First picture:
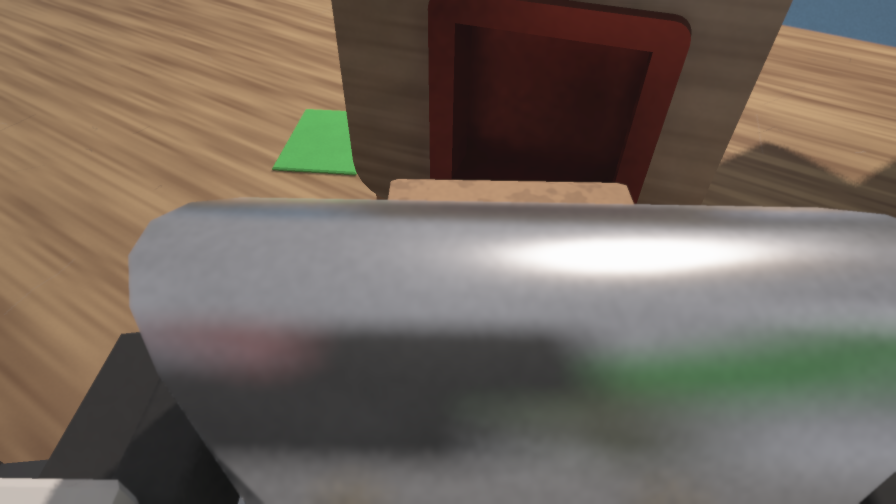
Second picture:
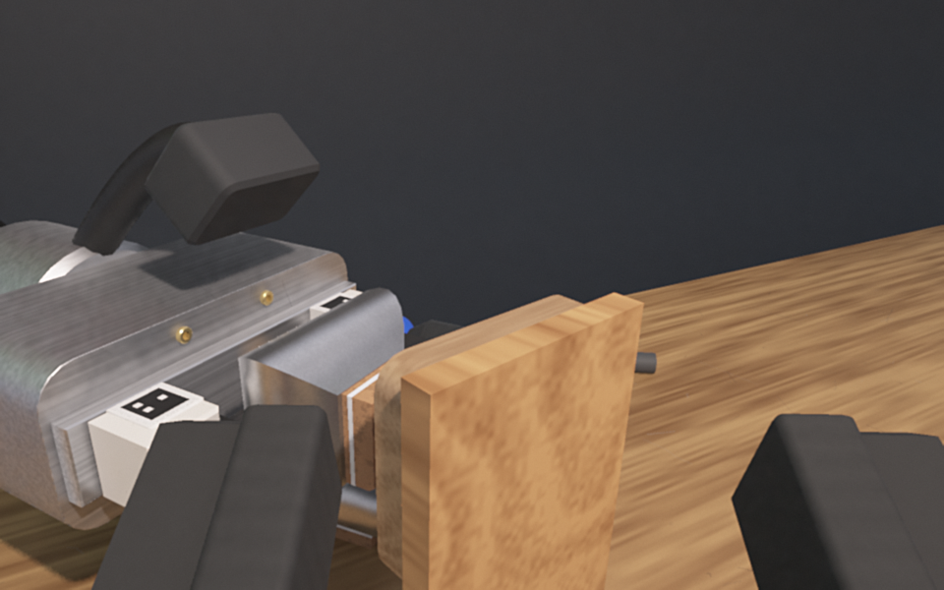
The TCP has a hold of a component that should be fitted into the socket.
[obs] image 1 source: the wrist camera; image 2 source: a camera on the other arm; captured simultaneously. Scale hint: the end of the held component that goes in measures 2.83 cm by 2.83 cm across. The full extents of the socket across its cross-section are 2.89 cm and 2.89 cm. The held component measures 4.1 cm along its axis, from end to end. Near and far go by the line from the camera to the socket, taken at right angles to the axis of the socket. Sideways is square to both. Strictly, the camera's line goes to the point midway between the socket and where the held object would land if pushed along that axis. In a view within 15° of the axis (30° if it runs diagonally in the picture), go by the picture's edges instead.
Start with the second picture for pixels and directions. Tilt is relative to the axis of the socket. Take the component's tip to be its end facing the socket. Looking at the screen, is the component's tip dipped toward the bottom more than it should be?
No
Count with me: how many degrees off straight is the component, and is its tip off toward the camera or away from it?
13 degrees, away from the camera.
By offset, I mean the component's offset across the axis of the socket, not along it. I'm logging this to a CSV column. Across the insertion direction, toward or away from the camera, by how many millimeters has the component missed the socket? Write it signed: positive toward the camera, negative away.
-4.8
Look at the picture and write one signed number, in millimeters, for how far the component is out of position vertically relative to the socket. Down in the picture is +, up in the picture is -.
+6.0 mm
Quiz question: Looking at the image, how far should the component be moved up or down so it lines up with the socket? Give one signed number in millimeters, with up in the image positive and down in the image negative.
+6.0 mm
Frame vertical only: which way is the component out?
Toward the bottom
